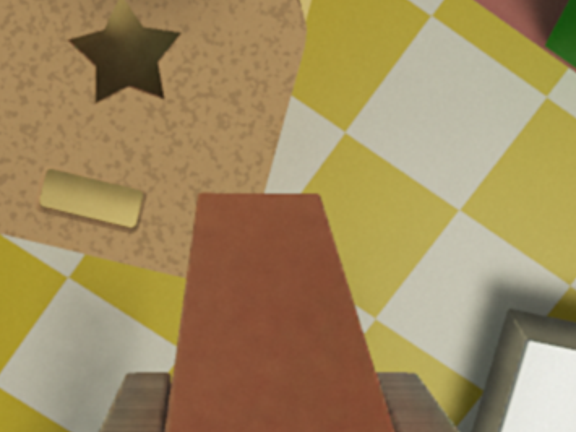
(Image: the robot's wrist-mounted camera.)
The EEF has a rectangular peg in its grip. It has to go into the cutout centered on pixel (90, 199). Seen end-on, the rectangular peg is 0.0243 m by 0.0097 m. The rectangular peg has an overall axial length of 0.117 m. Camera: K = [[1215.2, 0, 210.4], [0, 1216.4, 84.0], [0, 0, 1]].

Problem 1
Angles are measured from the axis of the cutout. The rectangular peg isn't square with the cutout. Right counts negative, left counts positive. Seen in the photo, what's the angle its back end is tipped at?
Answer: 1.7°
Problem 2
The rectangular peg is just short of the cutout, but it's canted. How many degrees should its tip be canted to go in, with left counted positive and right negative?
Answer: +1.7°
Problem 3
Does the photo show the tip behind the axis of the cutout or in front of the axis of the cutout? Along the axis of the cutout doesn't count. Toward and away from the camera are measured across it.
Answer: In front
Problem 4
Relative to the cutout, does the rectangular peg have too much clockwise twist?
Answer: No.
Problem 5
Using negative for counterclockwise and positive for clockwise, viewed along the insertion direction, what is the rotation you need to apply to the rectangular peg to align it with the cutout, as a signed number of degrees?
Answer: +14.3°
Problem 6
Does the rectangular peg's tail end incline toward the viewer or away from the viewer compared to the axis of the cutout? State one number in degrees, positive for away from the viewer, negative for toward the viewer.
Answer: -4.9
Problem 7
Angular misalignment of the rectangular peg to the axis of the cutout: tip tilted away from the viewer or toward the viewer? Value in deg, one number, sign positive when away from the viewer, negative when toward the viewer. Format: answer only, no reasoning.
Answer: 4.9
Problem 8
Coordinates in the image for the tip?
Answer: (259, 217)
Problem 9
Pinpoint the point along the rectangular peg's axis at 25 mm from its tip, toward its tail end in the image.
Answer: (261, 251)
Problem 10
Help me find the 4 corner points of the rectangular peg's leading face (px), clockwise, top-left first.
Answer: (197, 192), (321, 193), (320, 241), (197, 240)
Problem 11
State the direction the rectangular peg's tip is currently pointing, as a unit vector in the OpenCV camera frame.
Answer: [0.02, -0.13, 0.99]
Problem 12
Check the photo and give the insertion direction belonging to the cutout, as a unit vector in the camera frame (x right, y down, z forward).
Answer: [0.00, -0.22, 0.98]
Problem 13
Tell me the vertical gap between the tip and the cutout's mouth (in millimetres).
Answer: 67
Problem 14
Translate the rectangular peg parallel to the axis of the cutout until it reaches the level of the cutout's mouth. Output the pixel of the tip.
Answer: (248, 130)
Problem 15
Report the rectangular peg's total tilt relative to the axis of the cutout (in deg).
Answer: 5.2
